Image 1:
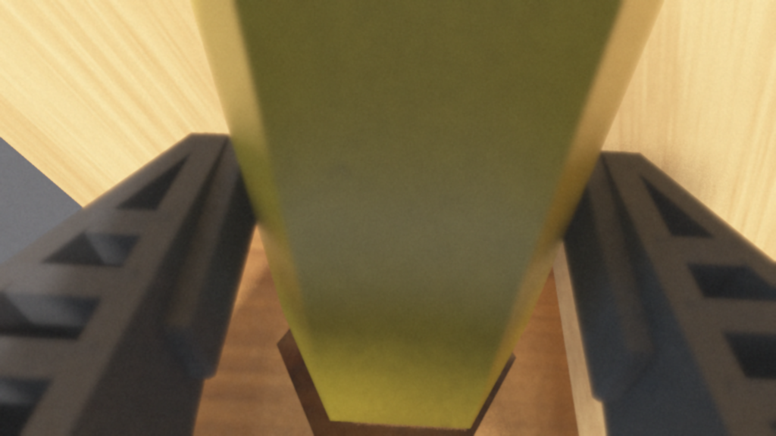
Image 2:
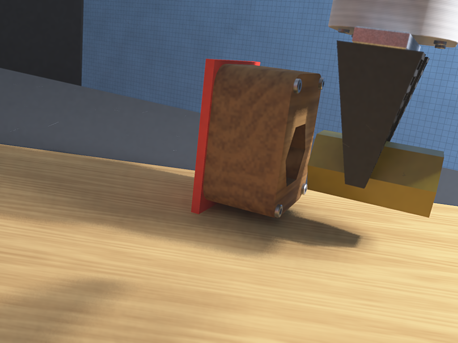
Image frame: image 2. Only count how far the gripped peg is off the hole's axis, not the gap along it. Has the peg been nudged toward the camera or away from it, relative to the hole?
Toward it
